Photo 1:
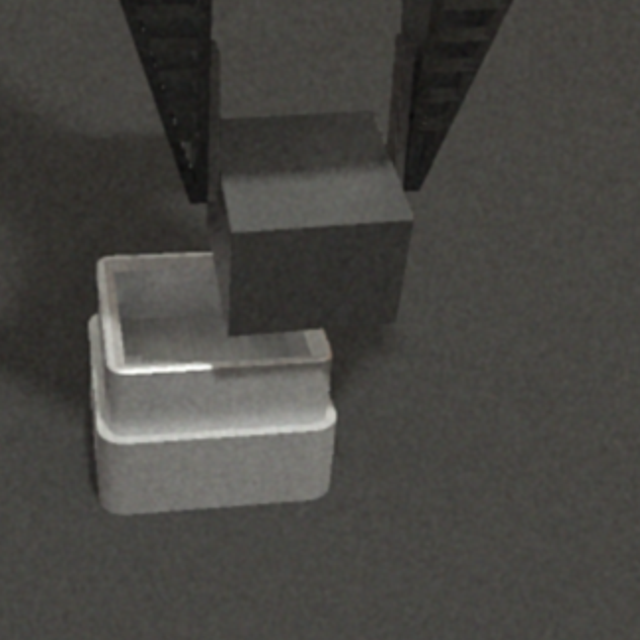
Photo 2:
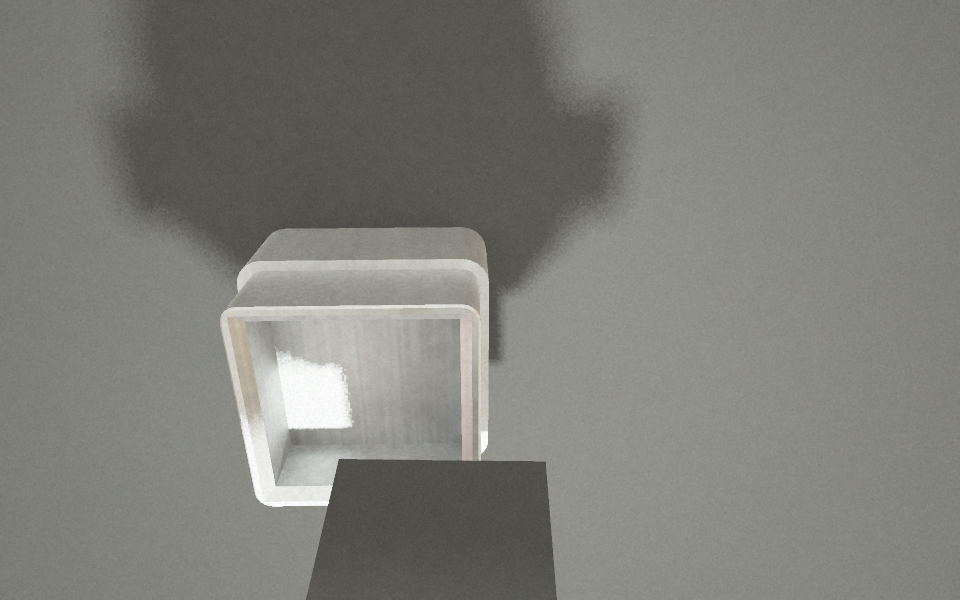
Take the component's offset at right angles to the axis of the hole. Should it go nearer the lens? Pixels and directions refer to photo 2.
Yes
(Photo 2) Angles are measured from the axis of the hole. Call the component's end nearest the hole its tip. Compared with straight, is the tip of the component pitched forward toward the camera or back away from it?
The tip is pitched forward toward the camera.
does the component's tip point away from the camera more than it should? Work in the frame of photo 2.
no
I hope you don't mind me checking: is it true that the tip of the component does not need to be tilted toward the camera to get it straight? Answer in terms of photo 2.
Yes
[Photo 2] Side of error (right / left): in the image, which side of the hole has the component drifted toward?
Right
